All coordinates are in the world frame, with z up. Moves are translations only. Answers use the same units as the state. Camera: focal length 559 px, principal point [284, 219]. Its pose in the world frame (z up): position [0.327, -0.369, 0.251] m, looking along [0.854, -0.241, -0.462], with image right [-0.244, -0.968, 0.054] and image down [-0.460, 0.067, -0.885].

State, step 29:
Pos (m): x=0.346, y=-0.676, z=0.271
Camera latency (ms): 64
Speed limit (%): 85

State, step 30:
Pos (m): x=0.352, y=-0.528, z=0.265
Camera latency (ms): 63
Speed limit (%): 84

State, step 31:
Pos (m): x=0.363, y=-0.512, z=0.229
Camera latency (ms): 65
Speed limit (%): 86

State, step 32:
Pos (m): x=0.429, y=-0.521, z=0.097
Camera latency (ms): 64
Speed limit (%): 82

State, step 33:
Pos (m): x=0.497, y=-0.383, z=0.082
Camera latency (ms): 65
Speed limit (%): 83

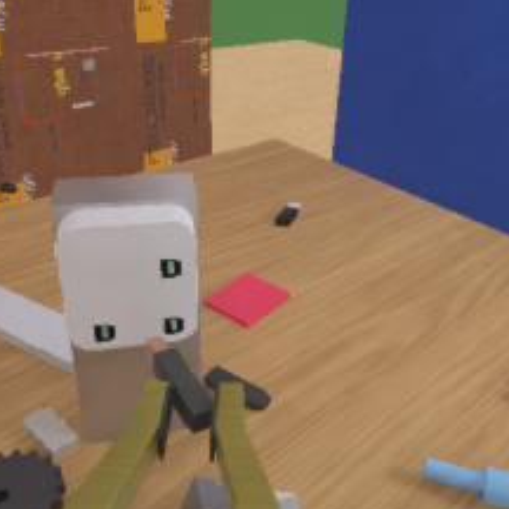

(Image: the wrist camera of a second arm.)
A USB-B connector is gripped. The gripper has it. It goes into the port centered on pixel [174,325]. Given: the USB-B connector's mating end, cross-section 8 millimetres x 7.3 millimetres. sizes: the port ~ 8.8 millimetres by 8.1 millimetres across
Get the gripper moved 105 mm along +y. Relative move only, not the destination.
x=0.000, y=0.105, z=0.000
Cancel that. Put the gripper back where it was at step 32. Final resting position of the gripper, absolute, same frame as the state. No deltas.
x=0.429, y=-0.521, z=0.097
